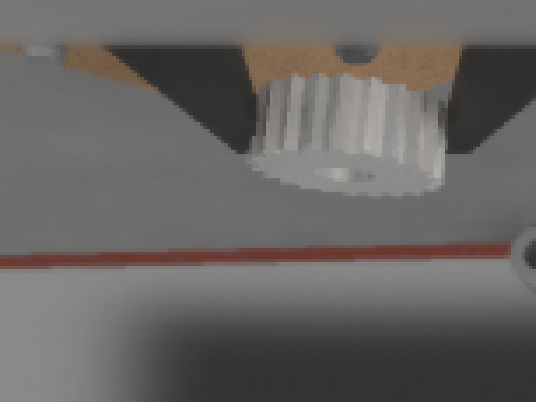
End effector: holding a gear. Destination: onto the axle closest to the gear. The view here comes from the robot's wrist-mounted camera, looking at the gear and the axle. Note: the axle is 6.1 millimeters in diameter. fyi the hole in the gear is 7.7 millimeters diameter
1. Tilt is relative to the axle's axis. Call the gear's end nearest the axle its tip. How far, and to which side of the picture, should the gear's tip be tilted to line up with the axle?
5.8° to the left
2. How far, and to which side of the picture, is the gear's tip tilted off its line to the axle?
5.8° to the right
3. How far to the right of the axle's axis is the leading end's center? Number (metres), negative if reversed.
-0.0007
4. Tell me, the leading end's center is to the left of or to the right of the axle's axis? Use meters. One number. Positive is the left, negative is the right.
0.0007
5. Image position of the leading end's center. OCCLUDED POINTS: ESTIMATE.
(352, 106)
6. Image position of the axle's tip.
(357, 59)
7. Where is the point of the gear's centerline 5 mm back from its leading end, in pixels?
(348, 142)
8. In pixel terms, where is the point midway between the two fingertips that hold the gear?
(353, 141)
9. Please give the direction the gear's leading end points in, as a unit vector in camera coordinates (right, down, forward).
[0.10, -0.98, 0.14]
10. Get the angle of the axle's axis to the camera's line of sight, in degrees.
69.7
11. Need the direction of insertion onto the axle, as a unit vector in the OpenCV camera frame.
[0.00, -0.99, 0.15]
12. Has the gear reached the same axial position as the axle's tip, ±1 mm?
no
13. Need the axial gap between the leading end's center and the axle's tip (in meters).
0.0065
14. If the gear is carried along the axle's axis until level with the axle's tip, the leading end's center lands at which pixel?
(352, 59)
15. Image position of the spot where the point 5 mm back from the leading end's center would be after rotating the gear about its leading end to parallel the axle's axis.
(352, 143)
